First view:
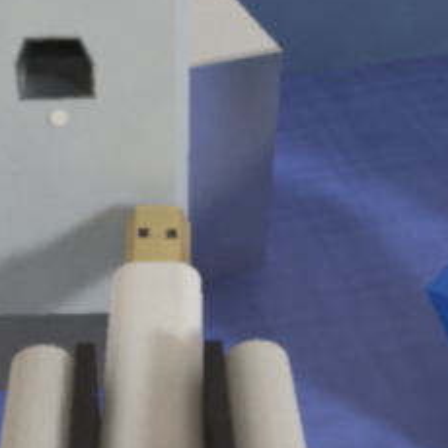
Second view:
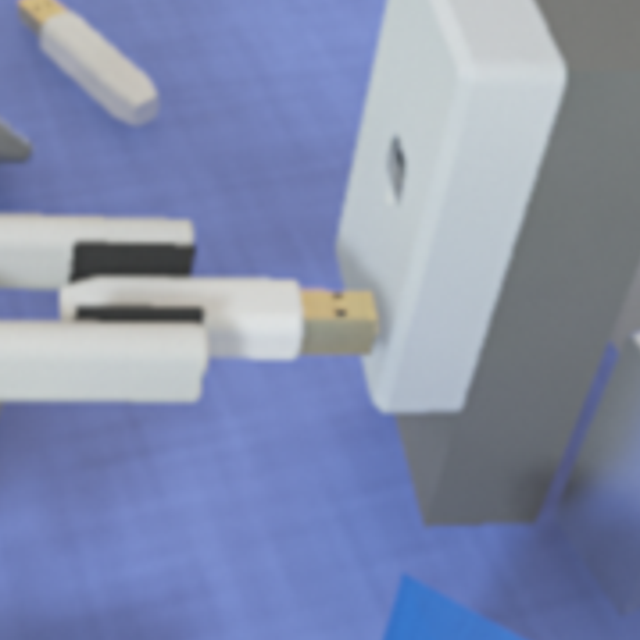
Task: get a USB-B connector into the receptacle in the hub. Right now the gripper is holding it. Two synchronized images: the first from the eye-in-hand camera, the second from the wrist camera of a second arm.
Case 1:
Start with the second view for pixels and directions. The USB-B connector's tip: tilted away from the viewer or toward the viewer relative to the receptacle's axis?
Toward
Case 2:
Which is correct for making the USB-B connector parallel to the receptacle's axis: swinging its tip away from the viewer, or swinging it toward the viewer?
Away
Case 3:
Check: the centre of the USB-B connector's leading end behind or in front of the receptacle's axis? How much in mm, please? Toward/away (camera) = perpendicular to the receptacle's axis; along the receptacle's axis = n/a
8.0 mm behind
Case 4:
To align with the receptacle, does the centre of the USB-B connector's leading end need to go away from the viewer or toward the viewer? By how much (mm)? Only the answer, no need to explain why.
8.0 mm toward
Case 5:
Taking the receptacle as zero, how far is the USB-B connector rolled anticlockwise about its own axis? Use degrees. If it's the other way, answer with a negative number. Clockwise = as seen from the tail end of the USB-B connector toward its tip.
0.0
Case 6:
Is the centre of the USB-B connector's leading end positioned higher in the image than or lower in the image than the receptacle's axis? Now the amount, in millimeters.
23.9 mm lower
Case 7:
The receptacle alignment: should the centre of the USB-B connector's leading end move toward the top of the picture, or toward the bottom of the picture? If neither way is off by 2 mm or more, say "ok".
Up
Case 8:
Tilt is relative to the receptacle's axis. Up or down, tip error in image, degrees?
Down 1.7°
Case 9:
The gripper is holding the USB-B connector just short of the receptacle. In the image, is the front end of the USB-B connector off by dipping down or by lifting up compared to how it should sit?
down
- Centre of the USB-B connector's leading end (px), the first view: [158, 226]
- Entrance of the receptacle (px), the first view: [54, 68]
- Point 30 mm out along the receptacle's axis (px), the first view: [33, 233]
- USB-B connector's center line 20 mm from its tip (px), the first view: [155, 340]
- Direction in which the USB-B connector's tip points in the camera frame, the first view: [0.03, -0.60, 0.80]
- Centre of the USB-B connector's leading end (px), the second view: [371, 320]
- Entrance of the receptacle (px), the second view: [396, 166]
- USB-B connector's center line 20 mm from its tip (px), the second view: [246, 318]
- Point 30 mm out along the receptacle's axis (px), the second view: [206, 167]
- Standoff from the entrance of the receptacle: 2.9 mm
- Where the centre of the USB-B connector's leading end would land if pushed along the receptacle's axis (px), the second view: [389, 320]
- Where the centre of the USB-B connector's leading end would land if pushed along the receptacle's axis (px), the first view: [158, 211]
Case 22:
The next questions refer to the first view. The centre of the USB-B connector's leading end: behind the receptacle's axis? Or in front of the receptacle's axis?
Behind
